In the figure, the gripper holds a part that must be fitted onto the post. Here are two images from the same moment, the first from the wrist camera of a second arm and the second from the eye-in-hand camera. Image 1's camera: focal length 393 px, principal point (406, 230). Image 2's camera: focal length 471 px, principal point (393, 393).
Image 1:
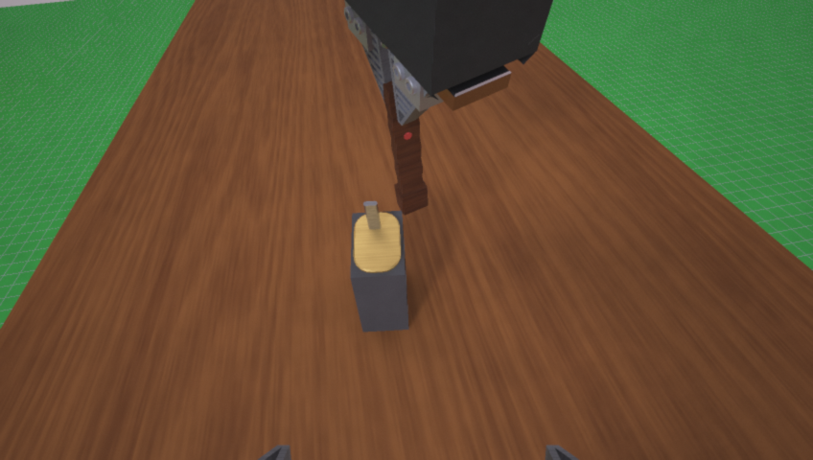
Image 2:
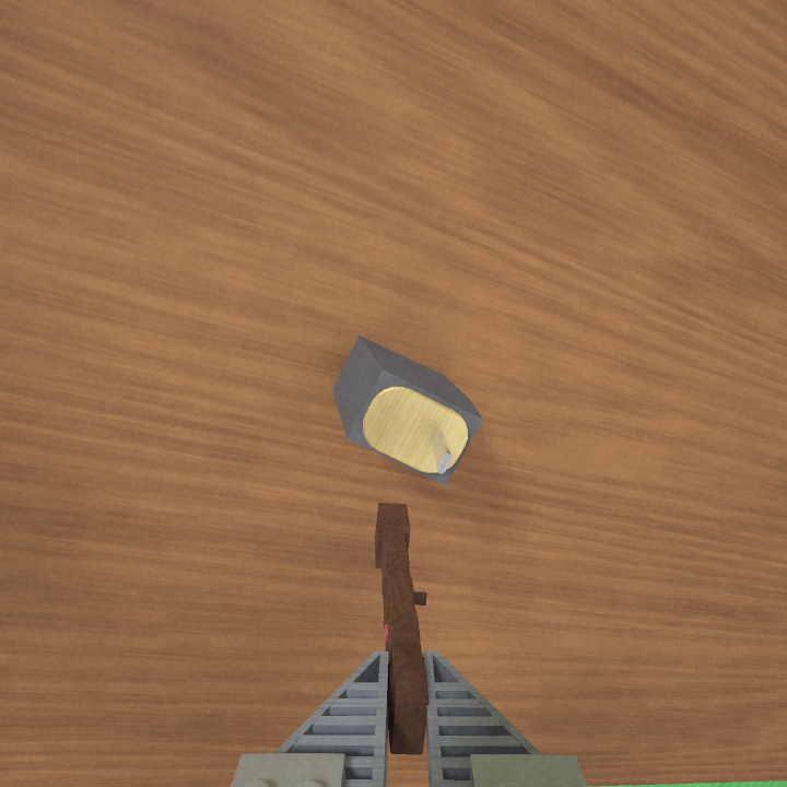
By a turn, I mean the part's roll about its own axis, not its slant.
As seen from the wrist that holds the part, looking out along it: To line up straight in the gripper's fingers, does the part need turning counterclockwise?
yes
